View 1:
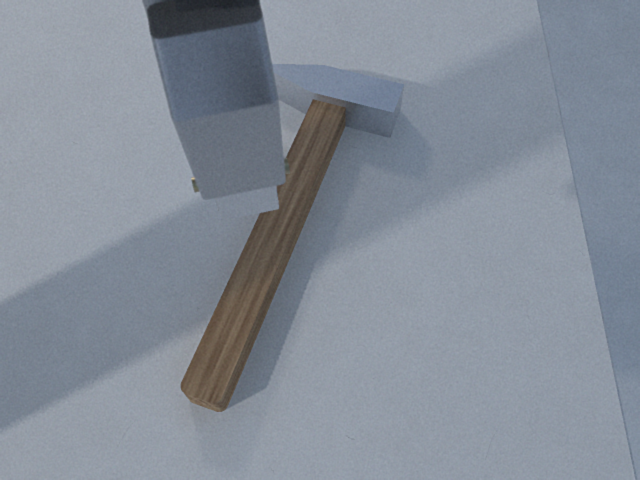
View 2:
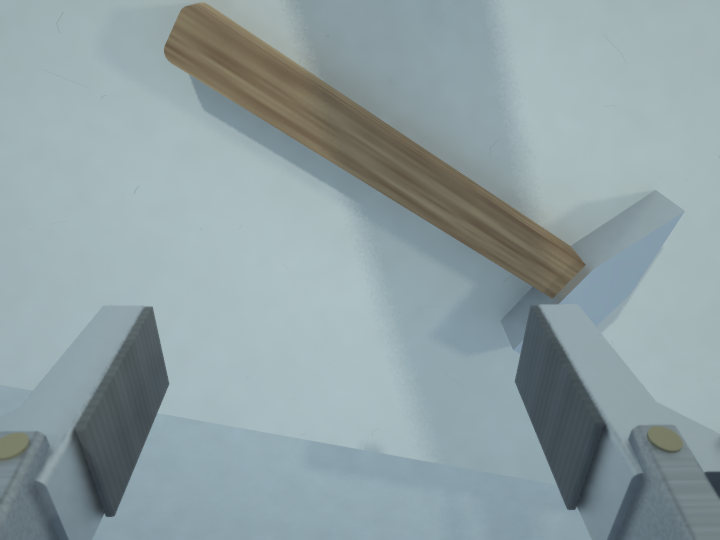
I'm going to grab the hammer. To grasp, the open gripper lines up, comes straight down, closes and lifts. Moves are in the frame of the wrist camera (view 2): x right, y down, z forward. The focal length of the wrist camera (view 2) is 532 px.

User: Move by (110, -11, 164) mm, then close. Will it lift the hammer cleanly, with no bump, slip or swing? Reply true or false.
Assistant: true
